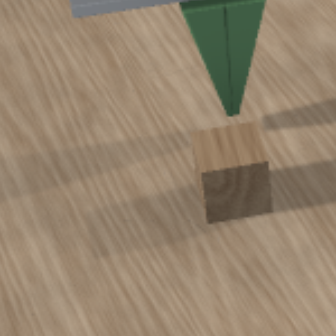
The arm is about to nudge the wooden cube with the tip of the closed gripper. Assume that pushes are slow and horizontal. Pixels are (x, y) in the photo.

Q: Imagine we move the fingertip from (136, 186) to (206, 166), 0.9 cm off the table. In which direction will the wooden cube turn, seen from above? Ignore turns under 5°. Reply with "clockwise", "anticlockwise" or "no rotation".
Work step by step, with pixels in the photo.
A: In the photo, it goes mostly right.
The center of mass is at (231, 172). Projected to the push's height, it's at (232, 181).
The push's line passes above the center of mass.
Pushing right, above the center of mass, turns it clockwise.
Answer: clockwise
